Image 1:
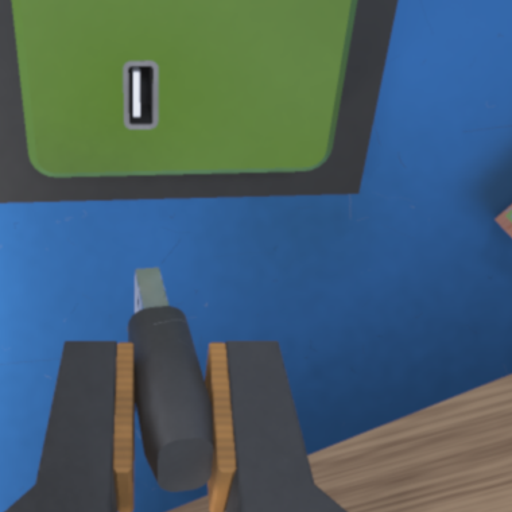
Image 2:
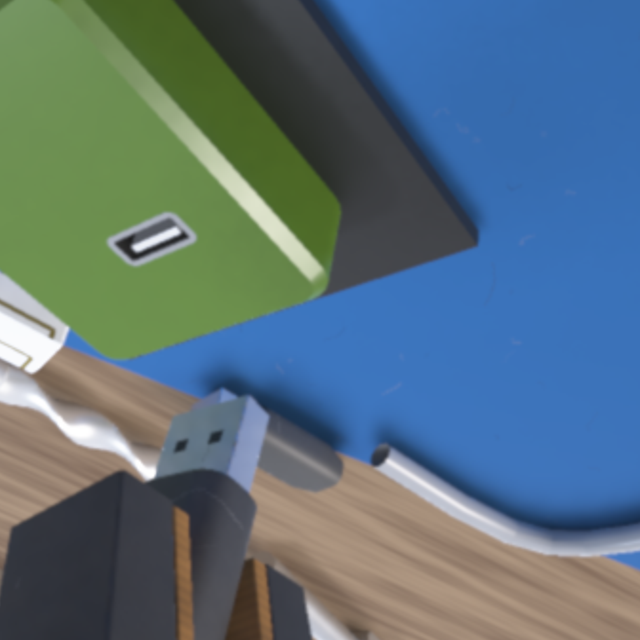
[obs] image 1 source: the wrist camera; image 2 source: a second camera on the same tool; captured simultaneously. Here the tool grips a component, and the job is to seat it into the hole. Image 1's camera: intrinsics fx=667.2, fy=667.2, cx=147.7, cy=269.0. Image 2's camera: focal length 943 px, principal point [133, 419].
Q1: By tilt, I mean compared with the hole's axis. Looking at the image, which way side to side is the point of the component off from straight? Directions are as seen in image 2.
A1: Right
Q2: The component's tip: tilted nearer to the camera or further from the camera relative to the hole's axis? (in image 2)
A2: Further
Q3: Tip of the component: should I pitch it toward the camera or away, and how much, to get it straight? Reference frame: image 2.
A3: Toward, 4°
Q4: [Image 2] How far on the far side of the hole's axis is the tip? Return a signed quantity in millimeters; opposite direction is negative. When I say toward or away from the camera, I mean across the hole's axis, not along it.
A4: -17.0
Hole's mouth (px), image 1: [140, 96]
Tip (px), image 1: [146, 294]
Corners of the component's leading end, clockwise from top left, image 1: [134, 268], [159, 266], [158, 318], [134, 320]
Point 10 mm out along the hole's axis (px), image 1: [143, 113]
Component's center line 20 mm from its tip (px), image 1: [164, 371]
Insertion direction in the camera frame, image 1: [-0.05, -0.57, 0.82]
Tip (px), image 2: [220, 415]
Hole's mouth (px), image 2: [151, 240]
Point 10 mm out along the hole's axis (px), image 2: [135, 287]
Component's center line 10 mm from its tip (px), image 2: [200, 481]
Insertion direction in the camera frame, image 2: [0.24, -0.83, 0.50]
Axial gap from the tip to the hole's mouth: 38.6 mm
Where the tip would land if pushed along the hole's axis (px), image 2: [273, 191]
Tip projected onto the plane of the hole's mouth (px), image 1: [138, 194]
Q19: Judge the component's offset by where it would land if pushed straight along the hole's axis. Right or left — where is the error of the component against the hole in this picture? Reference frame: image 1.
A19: Left
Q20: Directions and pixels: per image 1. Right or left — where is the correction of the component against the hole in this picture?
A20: Right
